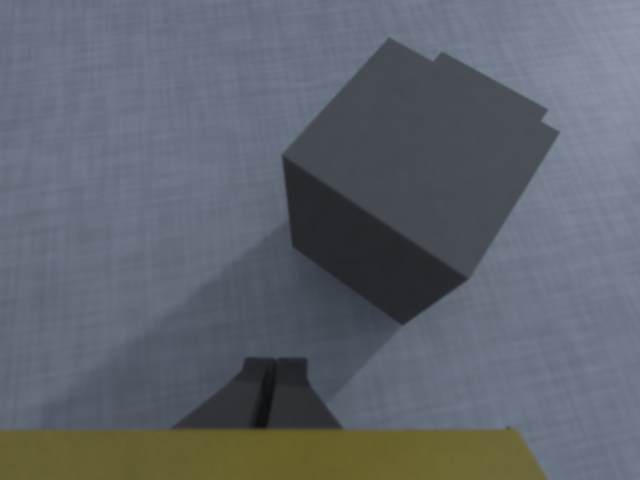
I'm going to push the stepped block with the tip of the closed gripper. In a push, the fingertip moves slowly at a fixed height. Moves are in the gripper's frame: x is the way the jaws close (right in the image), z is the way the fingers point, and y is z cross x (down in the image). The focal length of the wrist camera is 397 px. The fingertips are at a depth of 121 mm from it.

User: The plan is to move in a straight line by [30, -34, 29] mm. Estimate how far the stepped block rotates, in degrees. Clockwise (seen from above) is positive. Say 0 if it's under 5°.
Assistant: 0

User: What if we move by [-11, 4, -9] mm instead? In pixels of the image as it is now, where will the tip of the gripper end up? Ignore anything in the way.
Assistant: [236, 397]

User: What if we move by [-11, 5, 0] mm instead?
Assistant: [241, 379]

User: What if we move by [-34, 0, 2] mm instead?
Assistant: [166, 362]

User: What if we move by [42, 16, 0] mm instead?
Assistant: [407, 408]

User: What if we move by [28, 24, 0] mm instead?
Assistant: [362, 427]
